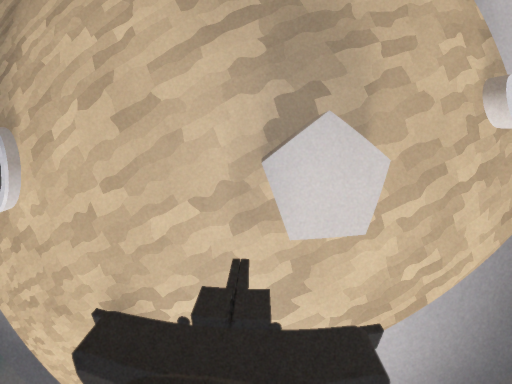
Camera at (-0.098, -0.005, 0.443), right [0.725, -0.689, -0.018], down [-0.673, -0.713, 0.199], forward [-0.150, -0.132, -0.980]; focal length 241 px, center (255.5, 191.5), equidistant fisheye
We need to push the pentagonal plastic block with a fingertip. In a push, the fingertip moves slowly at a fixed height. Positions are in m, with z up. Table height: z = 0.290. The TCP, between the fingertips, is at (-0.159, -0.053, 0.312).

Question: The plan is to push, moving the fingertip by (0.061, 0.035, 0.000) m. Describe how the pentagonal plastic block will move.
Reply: It slides, and turns clockwise by about 25° (seen from above).

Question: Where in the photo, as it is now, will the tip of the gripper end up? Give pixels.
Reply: (276, 161)

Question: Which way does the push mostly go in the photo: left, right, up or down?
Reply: up

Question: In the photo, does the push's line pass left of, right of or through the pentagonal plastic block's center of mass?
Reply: Left of it

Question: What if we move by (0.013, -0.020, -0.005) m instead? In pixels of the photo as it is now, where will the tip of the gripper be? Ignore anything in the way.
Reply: (277, 274)
